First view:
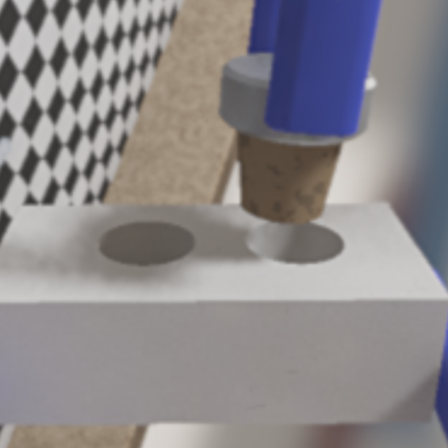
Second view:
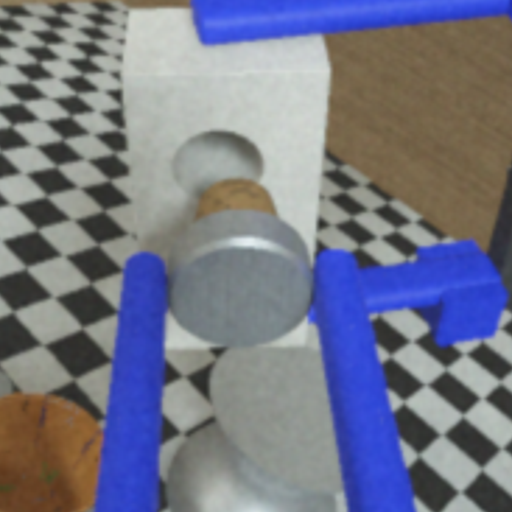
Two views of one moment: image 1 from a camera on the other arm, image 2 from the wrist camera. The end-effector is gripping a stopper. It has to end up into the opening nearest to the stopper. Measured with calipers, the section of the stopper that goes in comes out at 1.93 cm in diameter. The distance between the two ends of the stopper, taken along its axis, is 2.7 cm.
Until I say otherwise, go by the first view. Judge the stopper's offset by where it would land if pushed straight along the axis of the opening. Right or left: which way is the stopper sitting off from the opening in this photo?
left
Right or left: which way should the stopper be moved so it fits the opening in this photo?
right
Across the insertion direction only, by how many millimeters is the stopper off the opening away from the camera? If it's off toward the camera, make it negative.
-4 mm
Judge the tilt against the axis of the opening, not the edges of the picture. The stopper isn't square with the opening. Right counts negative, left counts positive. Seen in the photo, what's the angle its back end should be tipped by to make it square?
4°
